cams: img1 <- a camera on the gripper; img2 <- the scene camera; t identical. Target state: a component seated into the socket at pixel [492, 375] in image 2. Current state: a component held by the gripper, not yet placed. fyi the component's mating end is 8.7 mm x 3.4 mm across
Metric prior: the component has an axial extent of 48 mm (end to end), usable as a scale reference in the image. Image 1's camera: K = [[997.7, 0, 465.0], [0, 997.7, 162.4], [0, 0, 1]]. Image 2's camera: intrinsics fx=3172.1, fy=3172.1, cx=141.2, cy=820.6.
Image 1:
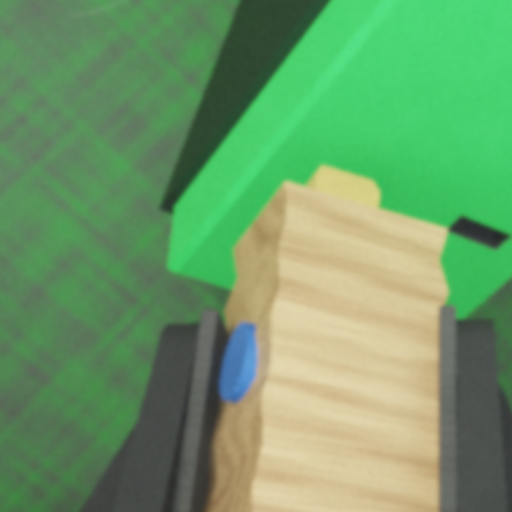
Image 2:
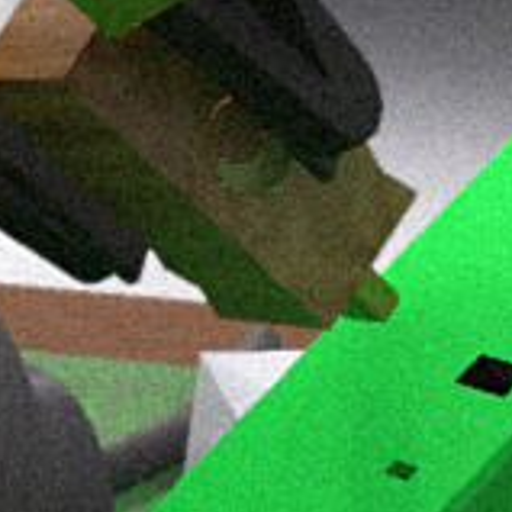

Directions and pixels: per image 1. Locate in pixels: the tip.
(343, 178)
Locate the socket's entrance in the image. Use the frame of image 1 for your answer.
(479, 233)
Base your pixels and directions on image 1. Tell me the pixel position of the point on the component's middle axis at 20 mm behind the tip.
(333, 318)
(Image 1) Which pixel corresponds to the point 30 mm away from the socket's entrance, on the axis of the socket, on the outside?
(506, 421)
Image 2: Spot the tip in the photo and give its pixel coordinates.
(373, 310)
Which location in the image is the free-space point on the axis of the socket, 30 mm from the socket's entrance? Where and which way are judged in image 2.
(323, 148)
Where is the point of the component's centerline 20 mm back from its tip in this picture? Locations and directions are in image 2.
(247, 191)
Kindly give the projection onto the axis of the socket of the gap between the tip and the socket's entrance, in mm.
2.1
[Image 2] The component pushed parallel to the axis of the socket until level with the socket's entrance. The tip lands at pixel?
(384, 324)
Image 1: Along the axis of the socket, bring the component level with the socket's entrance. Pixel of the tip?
(342, 166)
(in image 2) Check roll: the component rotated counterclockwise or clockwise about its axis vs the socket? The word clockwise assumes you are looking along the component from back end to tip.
Counterclockwise
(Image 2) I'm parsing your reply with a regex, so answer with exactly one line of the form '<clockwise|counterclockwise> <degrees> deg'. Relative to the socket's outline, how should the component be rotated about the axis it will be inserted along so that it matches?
clockwise 6 deg
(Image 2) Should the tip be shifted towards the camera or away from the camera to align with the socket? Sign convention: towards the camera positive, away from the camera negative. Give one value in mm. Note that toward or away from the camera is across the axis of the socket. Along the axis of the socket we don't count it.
23.5
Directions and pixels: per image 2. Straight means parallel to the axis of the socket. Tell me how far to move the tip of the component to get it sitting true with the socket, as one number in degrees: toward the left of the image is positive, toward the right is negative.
8°
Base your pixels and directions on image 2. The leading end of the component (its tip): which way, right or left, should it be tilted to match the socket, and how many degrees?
Left, 8°
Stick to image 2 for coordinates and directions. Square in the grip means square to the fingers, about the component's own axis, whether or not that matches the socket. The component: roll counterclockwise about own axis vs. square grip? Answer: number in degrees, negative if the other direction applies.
-31
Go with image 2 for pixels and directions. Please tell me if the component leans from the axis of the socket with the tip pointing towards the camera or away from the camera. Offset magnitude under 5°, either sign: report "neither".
neither
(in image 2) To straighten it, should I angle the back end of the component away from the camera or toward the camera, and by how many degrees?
Away from the camera, 3 degrees
